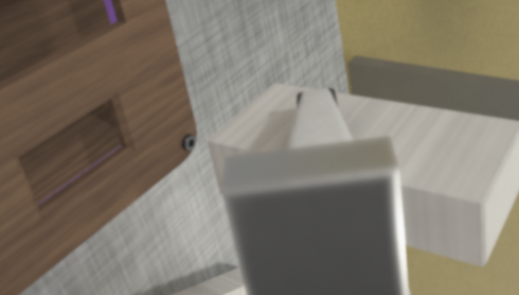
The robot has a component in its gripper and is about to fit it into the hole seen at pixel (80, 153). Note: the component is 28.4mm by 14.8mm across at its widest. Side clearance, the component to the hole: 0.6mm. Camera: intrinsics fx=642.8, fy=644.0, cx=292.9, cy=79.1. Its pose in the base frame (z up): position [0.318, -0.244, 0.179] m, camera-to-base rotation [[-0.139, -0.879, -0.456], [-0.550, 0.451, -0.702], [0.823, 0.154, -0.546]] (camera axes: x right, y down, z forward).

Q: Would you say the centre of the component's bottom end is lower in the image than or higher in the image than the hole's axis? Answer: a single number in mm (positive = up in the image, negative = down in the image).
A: 16.0
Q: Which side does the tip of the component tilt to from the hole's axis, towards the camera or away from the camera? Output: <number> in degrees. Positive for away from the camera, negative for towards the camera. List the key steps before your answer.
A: If it were straight, the component would be seen about 54° from end-on
It's seen about 55° from end-on
Its rear end leans 55 - 54 = 1° away from the camera, so its tip points towards the camera
Answer: -1
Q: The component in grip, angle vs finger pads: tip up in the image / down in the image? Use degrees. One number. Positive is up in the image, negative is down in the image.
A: -1
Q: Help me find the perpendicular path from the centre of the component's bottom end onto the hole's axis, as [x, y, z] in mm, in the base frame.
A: [-1.3, 21.8, 0.0]
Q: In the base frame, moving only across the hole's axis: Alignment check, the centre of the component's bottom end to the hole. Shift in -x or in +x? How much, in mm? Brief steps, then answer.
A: Move down in the image ≈ 16.0 mm, along [-0.73, 0.69, 0.00]
Move away from the camera ≈ -14.9 mm, along [-0.69, -0.73, 0.00]
x: 16.0 × -0.73 + -14.9 × -0.69 = -1.4 mm
Answer: 1.4 mm -x
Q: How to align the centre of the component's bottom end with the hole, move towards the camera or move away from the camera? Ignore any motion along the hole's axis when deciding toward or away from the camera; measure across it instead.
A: towards
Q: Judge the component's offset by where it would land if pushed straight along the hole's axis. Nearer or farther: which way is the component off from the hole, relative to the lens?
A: Farther
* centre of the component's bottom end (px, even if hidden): (246,135)
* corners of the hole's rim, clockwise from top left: (21,158), (115,99), (130,148), (43,211)
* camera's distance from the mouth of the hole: 17.5 cm
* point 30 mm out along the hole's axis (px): (163,181)
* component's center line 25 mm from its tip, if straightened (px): (332,157)
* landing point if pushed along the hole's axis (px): (140,107)
